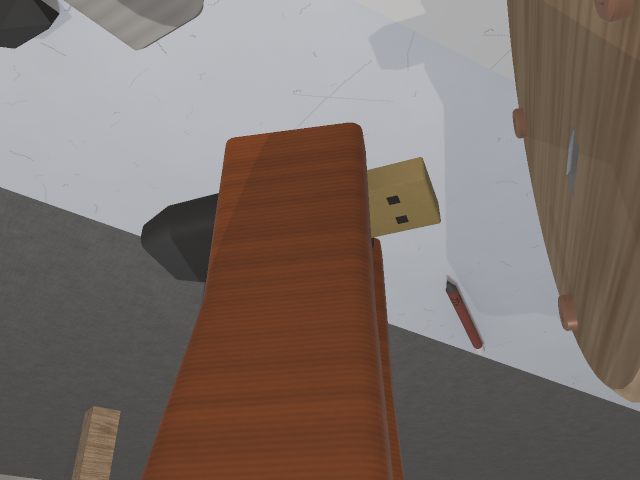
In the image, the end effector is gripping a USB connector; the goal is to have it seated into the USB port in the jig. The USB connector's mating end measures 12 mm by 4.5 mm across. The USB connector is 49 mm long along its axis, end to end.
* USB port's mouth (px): [572, 162]
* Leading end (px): [432, 190]
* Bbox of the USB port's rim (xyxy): [566, 122, 579, 199]
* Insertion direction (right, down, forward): [0.96, -0.15, -0.22]
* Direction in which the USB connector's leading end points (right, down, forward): [0.93, -0.20, -0.30]
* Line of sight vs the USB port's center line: 80°
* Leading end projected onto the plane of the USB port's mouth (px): [573, 167]
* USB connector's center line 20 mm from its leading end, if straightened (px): [309, 211]
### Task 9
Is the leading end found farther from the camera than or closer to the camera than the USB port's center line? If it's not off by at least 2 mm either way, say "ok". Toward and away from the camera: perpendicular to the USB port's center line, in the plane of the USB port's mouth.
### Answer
ok
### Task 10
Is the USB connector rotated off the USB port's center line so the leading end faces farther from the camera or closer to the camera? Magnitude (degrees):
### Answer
4° closer
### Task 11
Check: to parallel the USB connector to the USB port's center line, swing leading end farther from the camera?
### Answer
Yes
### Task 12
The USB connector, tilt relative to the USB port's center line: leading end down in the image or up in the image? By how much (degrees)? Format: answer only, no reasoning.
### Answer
4° up
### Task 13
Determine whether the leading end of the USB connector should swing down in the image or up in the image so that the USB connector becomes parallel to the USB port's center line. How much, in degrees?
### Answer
4° down
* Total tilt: 6°
